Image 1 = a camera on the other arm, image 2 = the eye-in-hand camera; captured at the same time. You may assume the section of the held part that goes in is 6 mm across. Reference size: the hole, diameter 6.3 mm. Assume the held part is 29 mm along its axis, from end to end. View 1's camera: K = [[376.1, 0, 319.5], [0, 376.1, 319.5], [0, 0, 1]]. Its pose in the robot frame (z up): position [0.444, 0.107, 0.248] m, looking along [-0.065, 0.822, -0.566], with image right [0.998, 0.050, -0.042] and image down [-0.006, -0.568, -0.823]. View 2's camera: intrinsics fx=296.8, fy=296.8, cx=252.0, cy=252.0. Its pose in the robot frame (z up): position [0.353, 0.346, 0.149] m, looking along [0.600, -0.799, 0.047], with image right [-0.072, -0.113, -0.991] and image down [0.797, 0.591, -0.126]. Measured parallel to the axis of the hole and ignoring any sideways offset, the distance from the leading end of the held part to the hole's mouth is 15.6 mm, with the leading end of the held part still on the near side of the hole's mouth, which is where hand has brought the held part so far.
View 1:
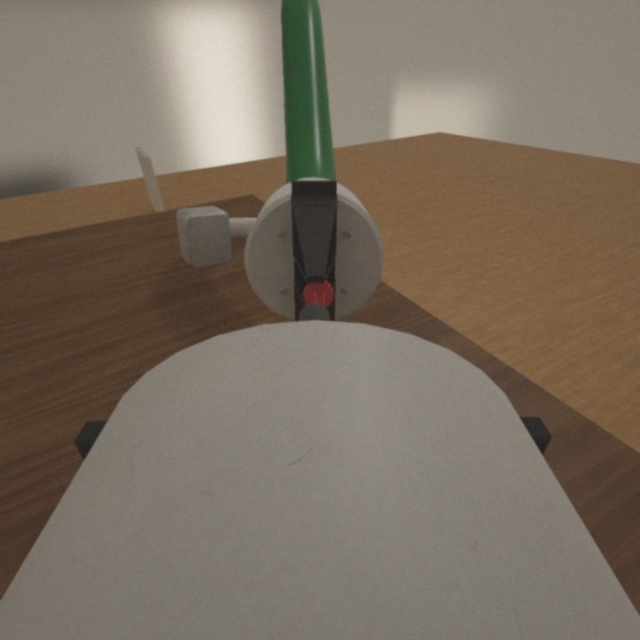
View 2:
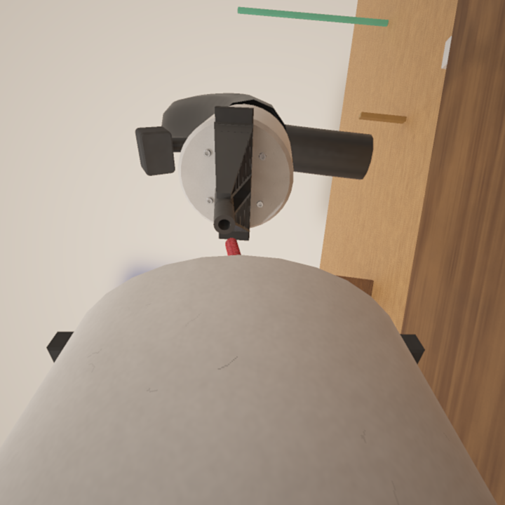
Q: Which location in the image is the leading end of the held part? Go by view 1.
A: (318, 308)
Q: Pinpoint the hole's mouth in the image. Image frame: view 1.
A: (314, 317)
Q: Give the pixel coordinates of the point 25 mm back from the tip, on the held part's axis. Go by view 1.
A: (318, 295)
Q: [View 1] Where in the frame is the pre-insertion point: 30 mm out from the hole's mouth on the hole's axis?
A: (314, 290)
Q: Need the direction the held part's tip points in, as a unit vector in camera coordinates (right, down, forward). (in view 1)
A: [0.00, 0.28, -0.96]
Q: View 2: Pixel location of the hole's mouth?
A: (224, 224)
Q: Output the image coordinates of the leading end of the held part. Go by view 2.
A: (231, 243)
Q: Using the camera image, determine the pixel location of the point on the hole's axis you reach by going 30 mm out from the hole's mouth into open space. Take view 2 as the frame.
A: (225, 258)
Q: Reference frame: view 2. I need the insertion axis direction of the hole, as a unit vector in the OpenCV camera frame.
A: [-0.09, -0.54, 0.83]
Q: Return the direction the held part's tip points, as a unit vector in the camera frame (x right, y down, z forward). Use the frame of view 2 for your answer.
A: [-0.20, -0.55, 0.81]
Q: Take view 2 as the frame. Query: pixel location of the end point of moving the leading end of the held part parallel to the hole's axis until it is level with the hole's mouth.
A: (230, 227)
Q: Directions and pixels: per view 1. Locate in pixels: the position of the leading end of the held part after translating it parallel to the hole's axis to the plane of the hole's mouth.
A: (318, 324)
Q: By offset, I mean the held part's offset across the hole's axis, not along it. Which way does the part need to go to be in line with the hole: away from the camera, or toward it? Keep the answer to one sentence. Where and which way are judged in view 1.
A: It needs to go toward the camera.
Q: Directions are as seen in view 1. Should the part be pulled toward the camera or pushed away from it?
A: pulled
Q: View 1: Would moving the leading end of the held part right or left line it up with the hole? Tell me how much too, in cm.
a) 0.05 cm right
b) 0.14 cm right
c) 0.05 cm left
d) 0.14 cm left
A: d
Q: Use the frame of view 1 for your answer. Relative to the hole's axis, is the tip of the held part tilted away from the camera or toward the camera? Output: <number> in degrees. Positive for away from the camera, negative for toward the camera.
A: -7
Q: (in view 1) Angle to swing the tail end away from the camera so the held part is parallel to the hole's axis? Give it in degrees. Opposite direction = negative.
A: -7
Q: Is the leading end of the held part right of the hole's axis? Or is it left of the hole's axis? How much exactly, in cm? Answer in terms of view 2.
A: Right, 0.29 cm
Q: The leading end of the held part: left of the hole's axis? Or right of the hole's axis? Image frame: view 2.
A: Right
